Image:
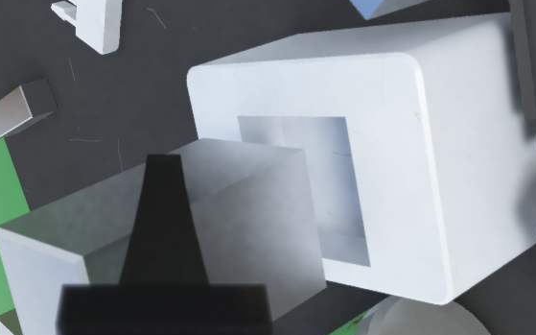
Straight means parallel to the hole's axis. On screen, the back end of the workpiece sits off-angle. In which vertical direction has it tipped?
Down
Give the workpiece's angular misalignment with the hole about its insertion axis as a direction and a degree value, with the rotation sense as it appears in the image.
clockwise 3 deg
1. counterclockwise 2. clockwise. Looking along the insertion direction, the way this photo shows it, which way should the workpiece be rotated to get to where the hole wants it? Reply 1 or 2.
1
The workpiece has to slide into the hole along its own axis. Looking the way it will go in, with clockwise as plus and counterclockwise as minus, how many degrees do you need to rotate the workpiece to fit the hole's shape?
-3°
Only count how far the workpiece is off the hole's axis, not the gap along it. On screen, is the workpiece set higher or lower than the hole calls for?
lower
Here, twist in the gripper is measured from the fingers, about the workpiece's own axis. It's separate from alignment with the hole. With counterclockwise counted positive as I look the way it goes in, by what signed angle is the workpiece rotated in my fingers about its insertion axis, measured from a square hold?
17°
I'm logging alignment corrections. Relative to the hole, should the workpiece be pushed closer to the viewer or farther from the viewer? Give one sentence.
It should be pushed closer to the viewer.
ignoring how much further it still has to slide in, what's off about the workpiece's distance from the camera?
it's too far
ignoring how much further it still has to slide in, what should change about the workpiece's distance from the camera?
make it closer
